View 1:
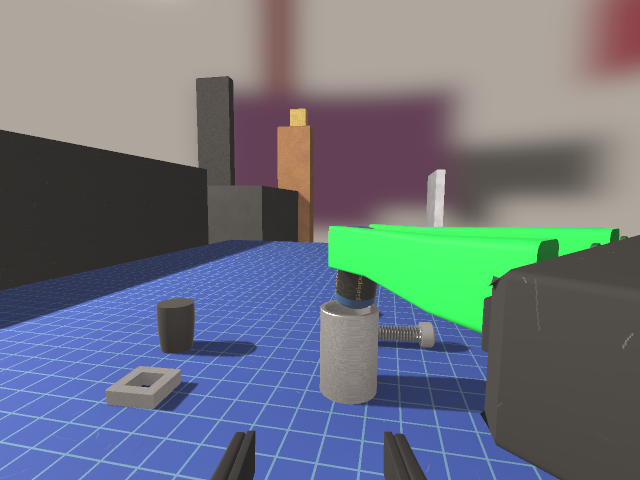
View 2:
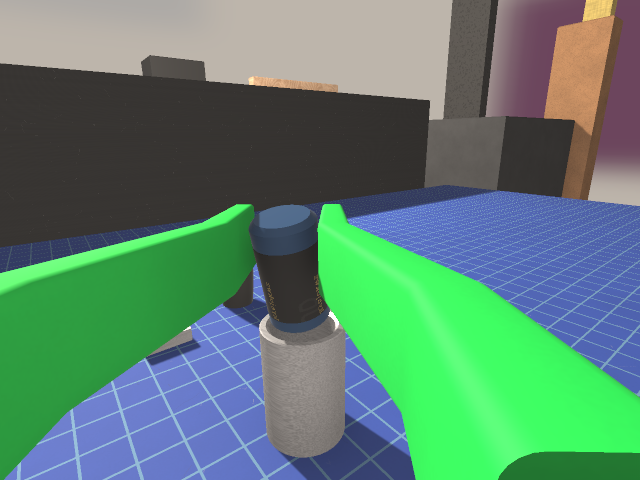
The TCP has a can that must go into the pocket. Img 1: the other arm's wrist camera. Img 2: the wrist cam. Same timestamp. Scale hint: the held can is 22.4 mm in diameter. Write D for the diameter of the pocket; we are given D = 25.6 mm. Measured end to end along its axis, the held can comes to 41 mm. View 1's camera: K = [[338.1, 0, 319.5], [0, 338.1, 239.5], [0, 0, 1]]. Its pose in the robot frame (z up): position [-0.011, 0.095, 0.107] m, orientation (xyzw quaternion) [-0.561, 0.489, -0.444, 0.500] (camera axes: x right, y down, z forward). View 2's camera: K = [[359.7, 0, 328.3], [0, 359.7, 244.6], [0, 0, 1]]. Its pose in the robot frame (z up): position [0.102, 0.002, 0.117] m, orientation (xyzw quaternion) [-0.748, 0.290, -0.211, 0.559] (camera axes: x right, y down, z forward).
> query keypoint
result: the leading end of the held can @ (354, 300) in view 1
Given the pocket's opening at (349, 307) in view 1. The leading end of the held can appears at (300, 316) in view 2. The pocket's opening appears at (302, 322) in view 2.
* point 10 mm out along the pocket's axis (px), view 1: (349, 290)
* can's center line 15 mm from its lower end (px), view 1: (357, 276)
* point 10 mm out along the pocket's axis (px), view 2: (301, 298)
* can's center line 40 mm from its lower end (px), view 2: (282, 218)
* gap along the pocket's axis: 4.9 mm
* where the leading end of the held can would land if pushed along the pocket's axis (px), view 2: (301, 327)
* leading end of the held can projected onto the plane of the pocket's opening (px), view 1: (354, 309)

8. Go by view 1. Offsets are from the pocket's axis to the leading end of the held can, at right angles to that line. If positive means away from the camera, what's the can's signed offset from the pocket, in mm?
-3.0 mm

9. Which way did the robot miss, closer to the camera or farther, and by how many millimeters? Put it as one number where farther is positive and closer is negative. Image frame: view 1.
-3.0 mm

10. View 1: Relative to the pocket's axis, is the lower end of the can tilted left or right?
left

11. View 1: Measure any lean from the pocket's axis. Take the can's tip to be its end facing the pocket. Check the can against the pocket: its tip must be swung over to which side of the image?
Right

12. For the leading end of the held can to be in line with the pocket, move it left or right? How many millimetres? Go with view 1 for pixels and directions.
left, 2.8 mm

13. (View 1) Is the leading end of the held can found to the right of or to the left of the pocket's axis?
right

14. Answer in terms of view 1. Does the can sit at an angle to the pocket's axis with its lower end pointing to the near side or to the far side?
far side

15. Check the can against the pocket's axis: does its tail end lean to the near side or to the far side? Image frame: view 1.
near side
